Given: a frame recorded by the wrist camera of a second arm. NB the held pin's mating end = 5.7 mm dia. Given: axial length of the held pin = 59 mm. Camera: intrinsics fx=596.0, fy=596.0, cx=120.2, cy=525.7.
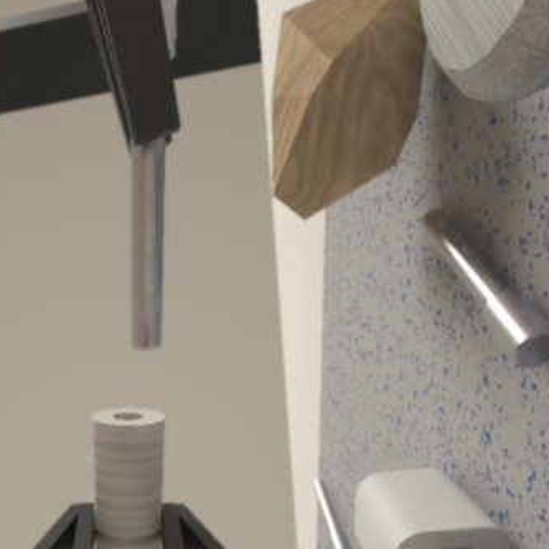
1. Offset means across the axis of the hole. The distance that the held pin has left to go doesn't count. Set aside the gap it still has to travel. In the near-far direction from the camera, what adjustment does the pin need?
Move it nearer the camera.

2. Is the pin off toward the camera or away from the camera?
away from the camera

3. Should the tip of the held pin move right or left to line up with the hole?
left

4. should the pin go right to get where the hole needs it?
no

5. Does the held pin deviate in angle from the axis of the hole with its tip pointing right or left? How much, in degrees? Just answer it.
0°

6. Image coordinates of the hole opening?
(128, 416)

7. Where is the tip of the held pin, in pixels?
(146, 348)

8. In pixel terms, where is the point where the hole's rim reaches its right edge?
(144, 416)

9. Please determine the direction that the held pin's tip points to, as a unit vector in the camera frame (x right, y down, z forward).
[0.01, 0.92, 0.39]

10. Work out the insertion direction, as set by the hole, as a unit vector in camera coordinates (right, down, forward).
[0.00, 0.91, 0.41]

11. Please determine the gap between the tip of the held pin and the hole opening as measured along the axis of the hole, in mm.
12 mm

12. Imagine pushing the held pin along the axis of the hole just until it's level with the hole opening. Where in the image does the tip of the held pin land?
(145, 412)

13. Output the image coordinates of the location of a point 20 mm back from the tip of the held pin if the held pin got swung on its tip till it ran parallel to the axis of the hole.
(148, 227)
